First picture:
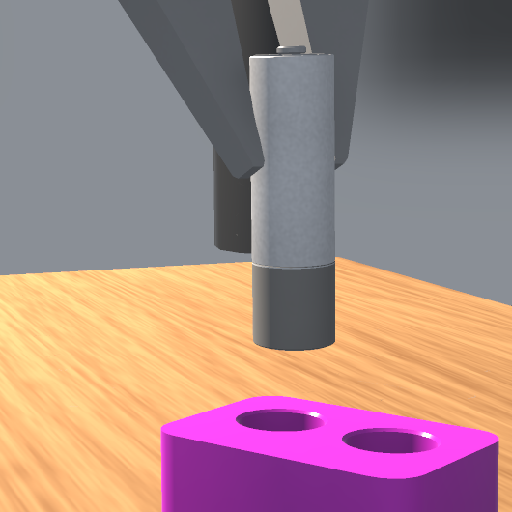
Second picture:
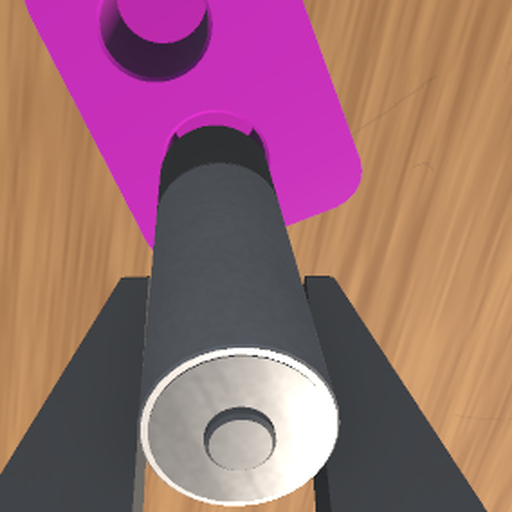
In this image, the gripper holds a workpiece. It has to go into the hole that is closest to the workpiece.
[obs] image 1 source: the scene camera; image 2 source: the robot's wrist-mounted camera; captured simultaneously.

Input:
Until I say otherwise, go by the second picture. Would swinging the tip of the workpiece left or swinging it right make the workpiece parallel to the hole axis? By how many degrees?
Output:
1° right
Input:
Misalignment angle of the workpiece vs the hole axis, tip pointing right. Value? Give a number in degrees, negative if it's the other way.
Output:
-1
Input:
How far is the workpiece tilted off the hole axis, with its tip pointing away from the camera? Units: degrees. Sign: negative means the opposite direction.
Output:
1
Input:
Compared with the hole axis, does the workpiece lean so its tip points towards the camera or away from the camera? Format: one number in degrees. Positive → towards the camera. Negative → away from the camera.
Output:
-1
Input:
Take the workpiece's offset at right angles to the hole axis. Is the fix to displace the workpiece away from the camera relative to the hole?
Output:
Yes
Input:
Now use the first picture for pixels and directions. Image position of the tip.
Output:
[294, 342]
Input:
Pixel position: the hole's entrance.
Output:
[281, 419]
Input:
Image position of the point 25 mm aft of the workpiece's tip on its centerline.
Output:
[292, 200]
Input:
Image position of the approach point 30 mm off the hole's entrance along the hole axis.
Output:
[281, 252]
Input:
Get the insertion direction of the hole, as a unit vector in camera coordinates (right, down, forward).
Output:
[0.02, 0.99, 0.11]
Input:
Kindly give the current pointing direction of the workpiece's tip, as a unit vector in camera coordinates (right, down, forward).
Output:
[0.03, 0.99, 0.13]
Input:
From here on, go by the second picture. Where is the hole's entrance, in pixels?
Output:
[215, 162]
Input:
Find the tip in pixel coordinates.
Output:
[214, 176]
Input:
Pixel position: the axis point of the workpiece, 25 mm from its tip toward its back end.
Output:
[223, 265]
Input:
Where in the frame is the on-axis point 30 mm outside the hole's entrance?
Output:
[220, 255]
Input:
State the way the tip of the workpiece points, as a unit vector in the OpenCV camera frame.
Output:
[-0.04, -0.40, 0.92]
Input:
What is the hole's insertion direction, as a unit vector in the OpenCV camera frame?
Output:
[-0.02, -0.41, 0.91]
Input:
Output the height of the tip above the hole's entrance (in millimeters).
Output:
14.5
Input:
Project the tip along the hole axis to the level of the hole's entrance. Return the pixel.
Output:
[212, 140]
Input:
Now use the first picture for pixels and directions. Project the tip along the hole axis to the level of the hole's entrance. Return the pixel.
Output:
[294, 423]
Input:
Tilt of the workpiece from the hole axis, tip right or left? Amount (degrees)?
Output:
0°
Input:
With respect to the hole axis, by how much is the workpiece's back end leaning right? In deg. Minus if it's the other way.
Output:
0
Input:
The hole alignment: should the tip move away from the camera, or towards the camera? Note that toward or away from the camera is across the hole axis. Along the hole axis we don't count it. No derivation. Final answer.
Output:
away
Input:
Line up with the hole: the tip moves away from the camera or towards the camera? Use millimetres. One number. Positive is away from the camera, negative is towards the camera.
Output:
2.7
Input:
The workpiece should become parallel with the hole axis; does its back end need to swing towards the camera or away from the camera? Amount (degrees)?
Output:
1° away
